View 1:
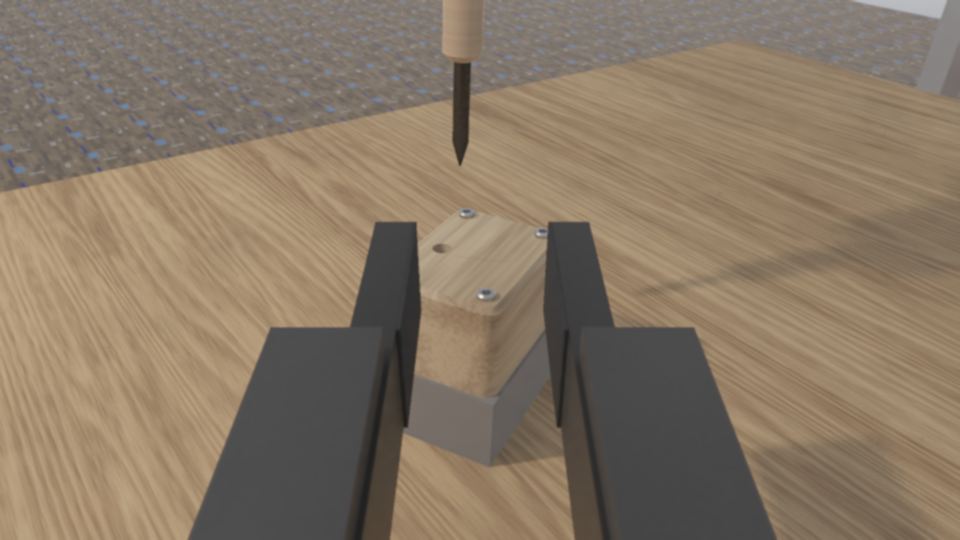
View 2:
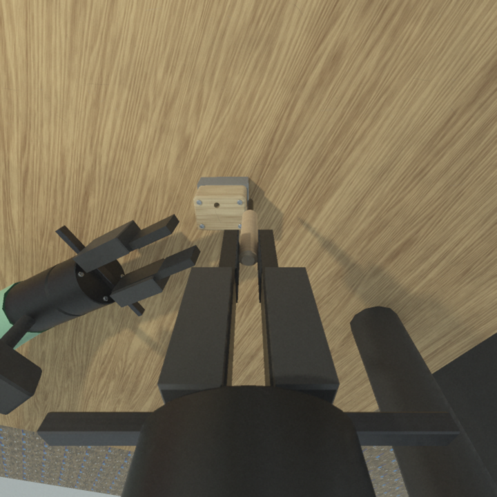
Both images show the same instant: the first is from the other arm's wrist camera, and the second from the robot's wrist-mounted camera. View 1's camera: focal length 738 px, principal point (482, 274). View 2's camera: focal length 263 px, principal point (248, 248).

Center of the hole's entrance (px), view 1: (441, 248)
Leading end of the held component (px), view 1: (460, 165)
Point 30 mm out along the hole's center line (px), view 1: (443, 147)
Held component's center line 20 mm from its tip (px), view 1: (461, 103)
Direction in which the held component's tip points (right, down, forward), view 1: [-0.04, 0.85, 0.52]
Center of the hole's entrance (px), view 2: (216, 205)
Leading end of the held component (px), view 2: (250, 198)
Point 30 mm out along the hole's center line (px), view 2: (212, 220)
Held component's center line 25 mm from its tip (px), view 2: (250, 211)
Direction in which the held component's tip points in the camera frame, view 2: [0.02, -0.55, 0.83]
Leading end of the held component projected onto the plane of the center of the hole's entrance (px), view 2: (250, 193)
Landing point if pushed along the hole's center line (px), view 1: (459, 196)
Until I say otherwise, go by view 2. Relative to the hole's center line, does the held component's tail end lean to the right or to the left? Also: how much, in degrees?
0 degrees
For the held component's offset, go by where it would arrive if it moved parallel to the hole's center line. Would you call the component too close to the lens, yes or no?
Yes
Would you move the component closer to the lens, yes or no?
No
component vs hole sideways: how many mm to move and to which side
28.7 mm, left
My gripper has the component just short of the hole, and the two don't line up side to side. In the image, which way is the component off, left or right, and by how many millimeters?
Right, 28.7 mm
